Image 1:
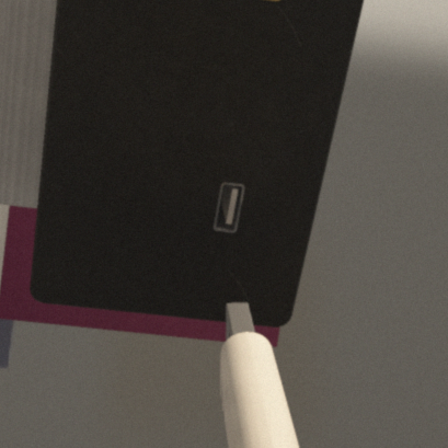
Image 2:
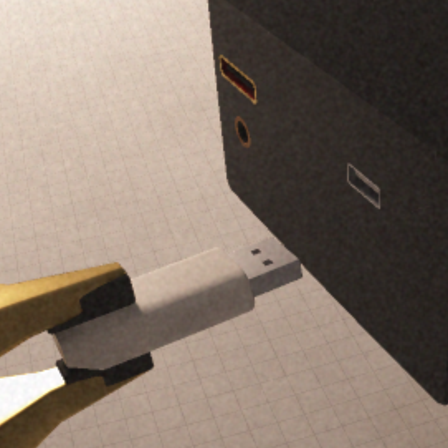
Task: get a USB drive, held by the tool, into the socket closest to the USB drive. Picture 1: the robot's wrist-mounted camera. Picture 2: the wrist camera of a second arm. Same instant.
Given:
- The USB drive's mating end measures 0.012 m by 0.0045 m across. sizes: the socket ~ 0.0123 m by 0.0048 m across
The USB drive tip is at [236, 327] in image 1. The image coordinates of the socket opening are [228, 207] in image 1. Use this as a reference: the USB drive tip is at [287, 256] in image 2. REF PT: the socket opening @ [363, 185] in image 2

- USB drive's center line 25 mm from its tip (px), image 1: [257, 429]
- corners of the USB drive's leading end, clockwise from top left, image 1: [225, 302], [247, 301], [247, 351], [225, 351]
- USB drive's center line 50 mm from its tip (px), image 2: [58, 345]
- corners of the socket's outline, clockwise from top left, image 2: [348, 164], [379, 189], [379, 207], [349, 181]
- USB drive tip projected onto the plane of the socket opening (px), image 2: [395, 212]
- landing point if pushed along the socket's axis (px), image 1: [221, 251]
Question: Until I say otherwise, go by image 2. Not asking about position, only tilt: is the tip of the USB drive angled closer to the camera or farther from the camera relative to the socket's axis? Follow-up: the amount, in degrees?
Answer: closer, 1°
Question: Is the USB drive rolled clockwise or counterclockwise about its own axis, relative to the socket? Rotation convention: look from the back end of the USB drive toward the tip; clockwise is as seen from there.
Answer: counterclockwise
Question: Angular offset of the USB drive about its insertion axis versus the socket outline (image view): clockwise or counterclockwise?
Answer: counterclockwise
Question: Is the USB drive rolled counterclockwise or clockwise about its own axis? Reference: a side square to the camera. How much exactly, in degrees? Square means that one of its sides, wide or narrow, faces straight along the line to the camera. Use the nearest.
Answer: clockwise, 33°
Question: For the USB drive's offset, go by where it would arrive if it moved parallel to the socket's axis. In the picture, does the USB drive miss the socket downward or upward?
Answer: It misses downward in the picture.
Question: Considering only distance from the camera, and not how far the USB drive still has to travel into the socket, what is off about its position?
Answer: It is too close to the camera
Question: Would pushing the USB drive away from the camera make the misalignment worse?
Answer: No
